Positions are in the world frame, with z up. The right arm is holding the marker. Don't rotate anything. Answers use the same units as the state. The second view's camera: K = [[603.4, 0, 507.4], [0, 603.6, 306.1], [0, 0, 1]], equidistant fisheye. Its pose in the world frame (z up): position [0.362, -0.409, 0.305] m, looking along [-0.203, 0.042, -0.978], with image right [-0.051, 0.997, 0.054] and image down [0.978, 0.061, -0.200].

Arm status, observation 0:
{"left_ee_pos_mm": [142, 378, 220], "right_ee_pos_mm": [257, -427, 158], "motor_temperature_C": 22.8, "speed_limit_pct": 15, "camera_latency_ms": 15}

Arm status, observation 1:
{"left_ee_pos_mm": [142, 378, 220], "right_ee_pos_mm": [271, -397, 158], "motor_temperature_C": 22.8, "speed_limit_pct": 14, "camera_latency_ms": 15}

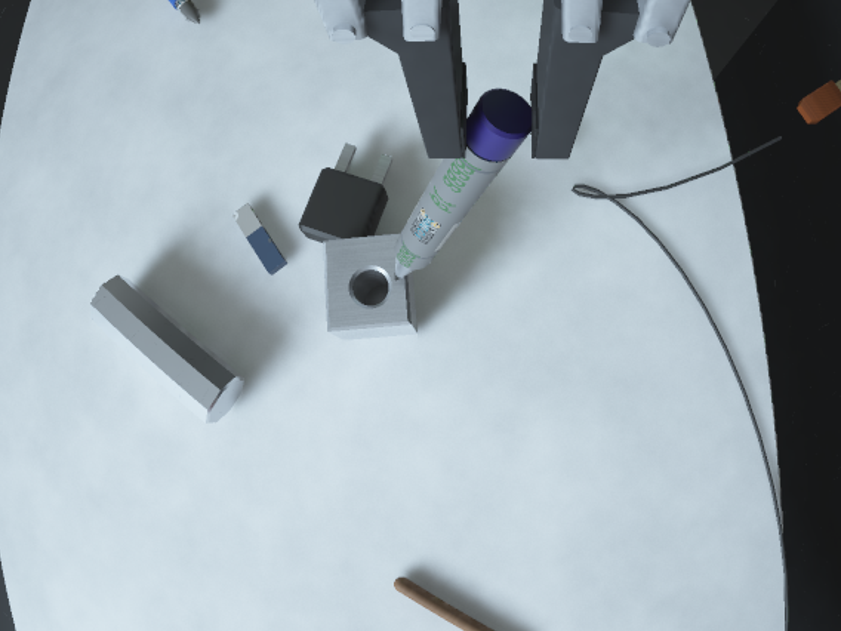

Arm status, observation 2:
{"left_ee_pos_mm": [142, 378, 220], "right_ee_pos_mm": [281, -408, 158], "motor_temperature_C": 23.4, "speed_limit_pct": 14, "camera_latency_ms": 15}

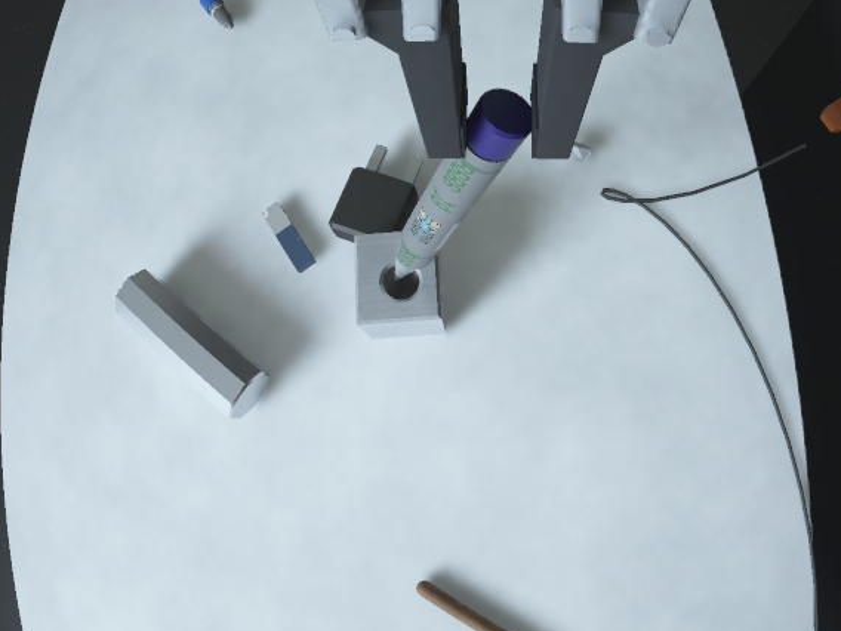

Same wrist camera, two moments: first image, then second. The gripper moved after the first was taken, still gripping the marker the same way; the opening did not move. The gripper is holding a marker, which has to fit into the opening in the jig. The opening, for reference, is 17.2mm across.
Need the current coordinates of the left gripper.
[142, 378, 220]
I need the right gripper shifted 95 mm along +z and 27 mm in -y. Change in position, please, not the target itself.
[0, -27, 95]
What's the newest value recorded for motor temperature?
23.4 C
